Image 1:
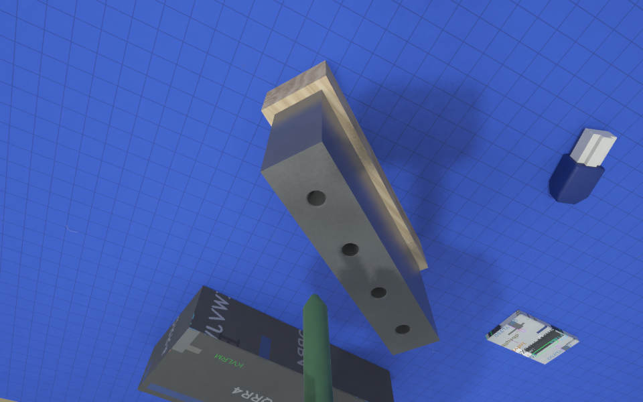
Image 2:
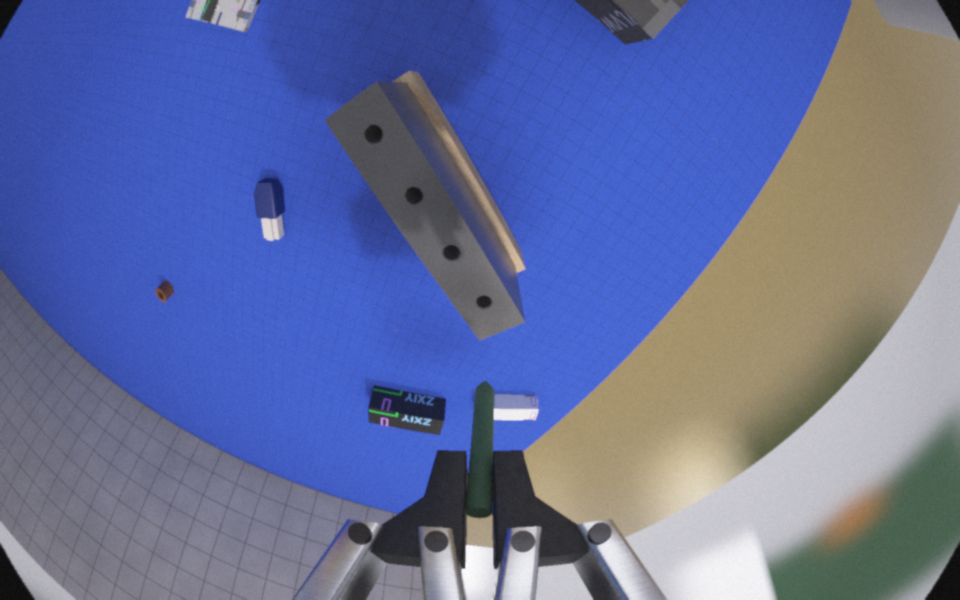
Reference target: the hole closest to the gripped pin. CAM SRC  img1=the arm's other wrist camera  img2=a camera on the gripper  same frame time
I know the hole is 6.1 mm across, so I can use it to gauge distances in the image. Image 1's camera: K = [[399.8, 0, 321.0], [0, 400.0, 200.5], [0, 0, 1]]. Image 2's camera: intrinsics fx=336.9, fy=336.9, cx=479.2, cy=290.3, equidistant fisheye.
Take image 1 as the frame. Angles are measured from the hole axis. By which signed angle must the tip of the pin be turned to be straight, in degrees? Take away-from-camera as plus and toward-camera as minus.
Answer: +8°
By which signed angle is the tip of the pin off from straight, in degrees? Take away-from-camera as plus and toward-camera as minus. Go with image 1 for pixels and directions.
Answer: -8°
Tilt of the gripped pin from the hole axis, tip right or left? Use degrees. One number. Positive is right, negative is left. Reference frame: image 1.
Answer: -3
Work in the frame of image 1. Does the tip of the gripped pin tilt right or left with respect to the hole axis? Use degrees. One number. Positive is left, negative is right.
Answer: 3
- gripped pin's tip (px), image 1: x=314, y=296
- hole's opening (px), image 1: x=316, y=199
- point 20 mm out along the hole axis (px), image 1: x=315, y=238
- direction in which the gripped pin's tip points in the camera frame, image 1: [-0.04, -0.67, 0.74]
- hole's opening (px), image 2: x=483, y=302
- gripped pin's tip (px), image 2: x=485, y=383
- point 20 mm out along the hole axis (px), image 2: x=484, y=336
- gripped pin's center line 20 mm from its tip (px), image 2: x=482, y=433
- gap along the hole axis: 41.6 mm
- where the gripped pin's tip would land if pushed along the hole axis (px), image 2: x=483, y=302
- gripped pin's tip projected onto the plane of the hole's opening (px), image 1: x=316, y=199
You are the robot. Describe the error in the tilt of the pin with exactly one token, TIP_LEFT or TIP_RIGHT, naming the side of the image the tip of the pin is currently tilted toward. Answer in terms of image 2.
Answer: TIP_RIGHT
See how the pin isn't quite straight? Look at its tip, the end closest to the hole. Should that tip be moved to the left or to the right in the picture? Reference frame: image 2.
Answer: Left
